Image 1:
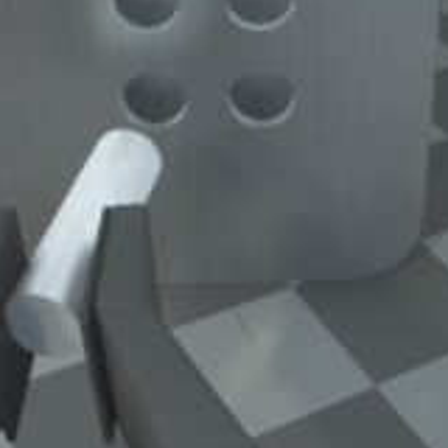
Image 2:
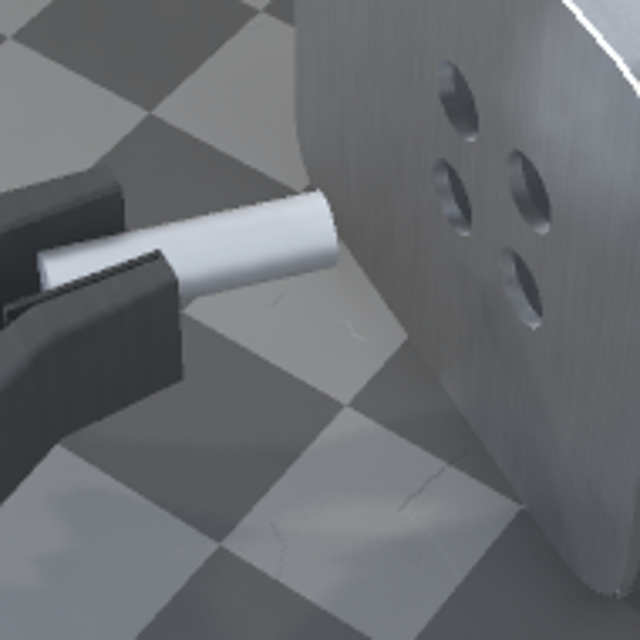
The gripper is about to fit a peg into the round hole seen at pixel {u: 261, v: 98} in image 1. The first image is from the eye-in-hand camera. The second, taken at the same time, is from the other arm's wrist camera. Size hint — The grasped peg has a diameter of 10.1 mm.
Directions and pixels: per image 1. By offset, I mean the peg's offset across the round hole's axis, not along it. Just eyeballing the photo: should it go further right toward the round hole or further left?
It should go further right.
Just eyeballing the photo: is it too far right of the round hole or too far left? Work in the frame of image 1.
It's too far left.
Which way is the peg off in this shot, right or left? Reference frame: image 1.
It's off to the left.
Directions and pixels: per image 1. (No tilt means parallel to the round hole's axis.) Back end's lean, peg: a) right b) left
b
